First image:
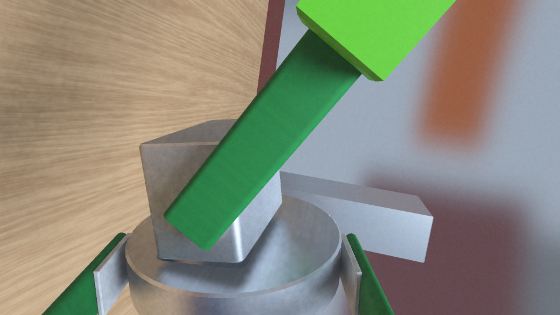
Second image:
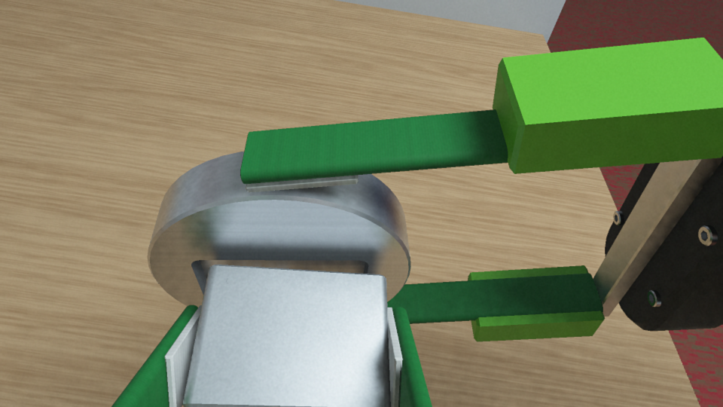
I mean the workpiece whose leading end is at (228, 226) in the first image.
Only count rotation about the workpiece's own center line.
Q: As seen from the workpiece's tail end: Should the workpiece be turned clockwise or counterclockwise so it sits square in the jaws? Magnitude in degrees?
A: 7° counterclockwise
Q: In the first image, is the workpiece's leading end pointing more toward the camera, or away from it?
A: away
